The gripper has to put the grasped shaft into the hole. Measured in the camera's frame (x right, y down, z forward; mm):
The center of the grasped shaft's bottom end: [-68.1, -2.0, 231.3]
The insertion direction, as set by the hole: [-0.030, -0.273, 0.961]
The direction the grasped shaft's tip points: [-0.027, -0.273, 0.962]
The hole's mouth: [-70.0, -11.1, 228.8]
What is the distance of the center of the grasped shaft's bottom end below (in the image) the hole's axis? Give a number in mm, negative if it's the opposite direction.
9.4
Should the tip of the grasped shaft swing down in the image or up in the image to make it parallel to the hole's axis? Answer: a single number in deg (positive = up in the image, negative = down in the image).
0
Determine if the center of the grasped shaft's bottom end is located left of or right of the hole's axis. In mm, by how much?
1.9 mm right
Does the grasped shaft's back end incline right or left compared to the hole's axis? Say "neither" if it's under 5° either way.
neither
